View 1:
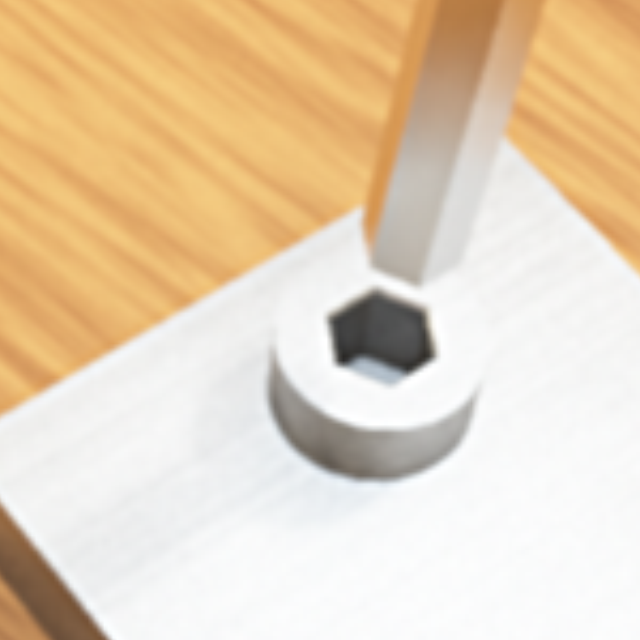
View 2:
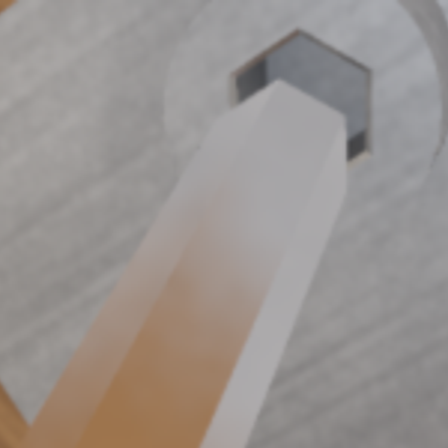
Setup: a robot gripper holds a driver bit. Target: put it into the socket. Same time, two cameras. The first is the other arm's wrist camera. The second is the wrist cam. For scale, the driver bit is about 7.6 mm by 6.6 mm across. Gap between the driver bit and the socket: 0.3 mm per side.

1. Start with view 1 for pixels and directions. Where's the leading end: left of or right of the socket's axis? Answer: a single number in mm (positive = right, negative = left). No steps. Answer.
0.8
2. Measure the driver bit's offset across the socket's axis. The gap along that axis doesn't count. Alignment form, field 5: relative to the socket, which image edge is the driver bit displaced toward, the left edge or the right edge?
Right edge
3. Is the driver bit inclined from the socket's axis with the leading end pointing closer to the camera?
No
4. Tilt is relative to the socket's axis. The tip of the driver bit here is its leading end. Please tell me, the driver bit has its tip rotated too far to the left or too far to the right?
Too far to the left.
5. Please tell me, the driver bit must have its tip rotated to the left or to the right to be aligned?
To the right.
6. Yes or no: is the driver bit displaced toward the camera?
No
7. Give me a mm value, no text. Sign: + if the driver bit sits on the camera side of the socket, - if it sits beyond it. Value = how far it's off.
-0.6
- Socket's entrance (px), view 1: [382, 335]
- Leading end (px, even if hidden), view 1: [410, 246]
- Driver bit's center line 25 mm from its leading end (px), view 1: [473, 23]
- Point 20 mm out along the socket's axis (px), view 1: [414, 164]
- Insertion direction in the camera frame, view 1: [-0.03, 0.49, 0.87]
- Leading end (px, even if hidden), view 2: [282, 153]
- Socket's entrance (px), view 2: [300, 115]
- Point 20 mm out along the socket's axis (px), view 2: [225, 214]
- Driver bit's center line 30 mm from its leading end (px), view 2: [169, 381]
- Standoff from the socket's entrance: 10.2 mm
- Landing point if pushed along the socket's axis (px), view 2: [316, 107]
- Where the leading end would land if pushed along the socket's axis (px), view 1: [394, 330]
